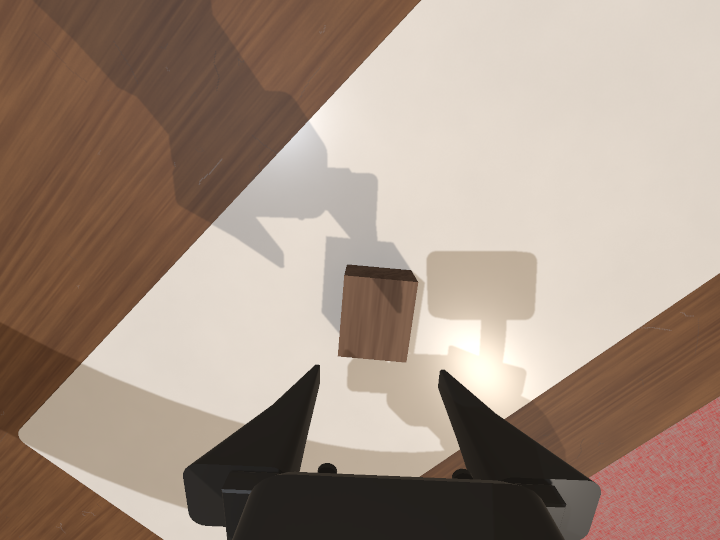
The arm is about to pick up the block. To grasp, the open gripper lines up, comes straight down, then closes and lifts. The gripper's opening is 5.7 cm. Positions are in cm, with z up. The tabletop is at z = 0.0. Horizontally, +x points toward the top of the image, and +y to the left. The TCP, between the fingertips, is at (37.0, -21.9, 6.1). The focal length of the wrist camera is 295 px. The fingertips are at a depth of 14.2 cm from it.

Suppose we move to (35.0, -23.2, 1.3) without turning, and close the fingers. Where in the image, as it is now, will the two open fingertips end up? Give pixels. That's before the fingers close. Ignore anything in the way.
(351, 357) and (438, 360)

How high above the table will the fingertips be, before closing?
1.3 cm

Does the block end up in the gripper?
No
